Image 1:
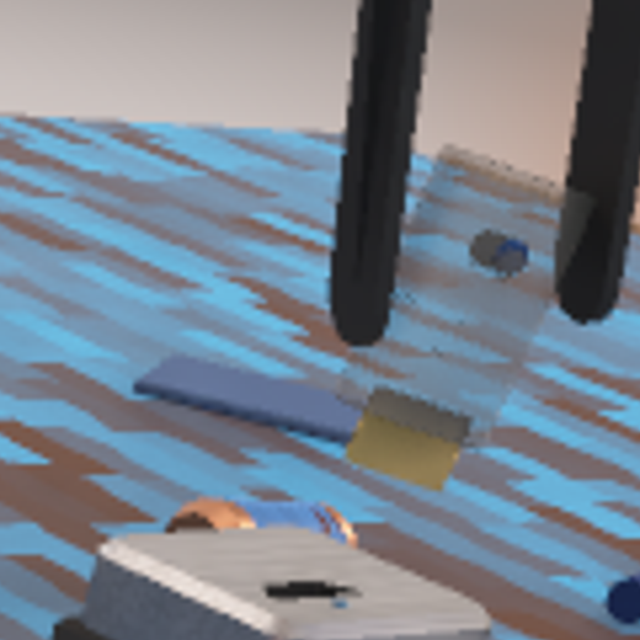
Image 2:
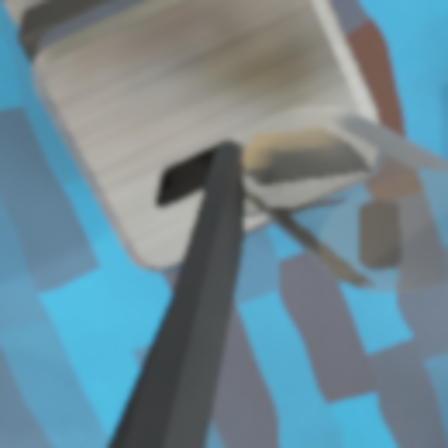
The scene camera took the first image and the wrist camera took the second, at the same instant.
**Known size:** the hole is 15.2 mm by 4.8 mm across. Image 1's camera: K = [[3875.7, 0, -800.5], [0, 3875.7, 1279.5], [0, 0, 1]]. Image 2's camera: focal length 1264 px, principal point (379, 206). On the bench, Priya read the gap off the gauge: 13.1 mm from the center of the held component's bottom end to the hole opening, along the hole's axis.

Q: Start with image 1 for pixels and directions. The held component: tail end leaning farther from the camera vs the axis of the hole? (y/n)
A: yes
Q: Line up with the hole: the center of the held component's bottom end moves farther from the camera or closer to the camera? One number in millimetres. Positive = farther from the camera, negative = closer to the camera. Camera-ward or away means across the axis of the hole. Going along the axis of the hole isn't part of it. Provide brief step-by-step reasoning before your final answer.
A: Image 1: tip at (385, 473), hole at (305, 589)
Image 2: tip at (289, 145), hole at (203, 170)
Let g be the gap along the axis, d the offset away from image 1's camera, and s the offset to the right in image 1
s ≈ 5.2 mm
In image 1 it looks 15.4 mm out along the axis: 0.97 g + 0.25 d = 15.4
In image 2 it looks -0.5 mm out along the axis: 0.33 g - 0.74 d + 0.59 s = -0.5
Solving: g = 13.1 mm, d = 10.7 mm
=> -10.7
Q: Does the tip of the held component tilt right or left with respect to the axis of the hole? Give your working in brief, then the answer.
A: Tip at (385, 473)
30 mm back along its center line: (493, 231)
If it were straight, that would be at (457, 224)
The difference has a component of 37.2 px right
At about 8.77 px/mm, that's 37.2 / 8.77 = 4.2 mm
Its tail end leans asin(4.2 / 30) = 8° that way, so its tip points left
=> left
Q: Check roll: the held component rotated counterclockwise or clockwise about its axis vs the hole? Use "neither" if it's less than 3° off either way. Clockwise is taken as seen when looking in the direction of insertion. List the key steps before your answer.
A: Across its tip, its midline runs from (339, 458) to (430, 488)
Matched to the hole, that would run from (352, 464) to (417, 482)
So it's rolled about 23° clockwise
=> clockwise
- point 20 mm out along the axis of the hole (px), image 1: (351, 427)
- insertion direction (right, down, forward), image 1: [-0.14, 0.88, 0.46]
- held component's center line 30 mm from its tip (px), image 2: (386, 211)
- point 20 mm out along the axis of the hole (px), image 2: (216, 224)
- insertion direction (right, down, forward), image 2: [-0.21, -0.35, 0.91]
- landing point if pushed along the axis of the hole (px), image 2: (275, 115)
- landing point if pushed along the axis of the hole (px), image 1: (355, 577)
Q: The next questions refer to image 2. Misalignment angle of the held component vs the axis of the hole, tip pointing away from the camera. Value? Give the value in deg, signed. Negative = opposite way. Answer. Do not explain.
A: 1
